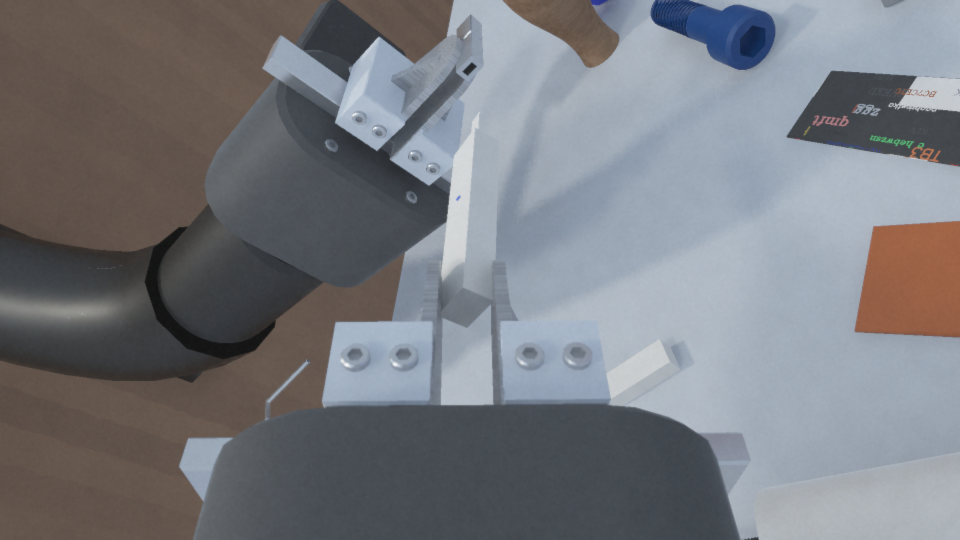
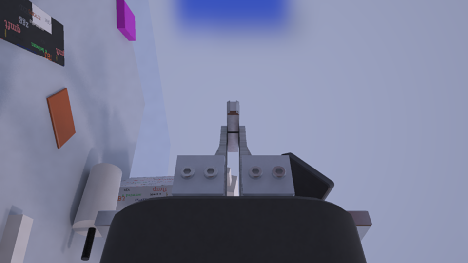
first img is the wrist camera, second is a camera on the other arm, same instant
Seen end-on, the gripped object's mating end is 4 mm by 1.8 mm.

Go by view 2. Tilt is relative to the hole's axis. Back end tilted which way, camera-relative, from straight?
Toward the camera.
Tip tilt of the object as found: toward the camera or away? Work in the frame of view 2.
As found, the tip is tilted 2.5° away from the camera.
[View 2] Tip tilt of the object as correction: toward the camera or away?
As correction, the tip should be tilted 2.5° toward the camera.
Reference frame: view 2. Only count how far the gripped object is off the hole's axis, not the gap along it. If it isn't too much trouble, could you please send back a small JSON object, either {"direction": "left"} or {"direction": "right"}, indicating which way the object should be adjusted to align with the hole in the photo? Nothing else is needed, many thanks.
{"direction": "right"}
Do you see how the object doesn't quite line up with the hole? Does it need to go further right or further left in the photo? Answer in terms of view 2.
It needs to go further right.
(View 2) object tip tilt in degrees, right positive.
-2.2
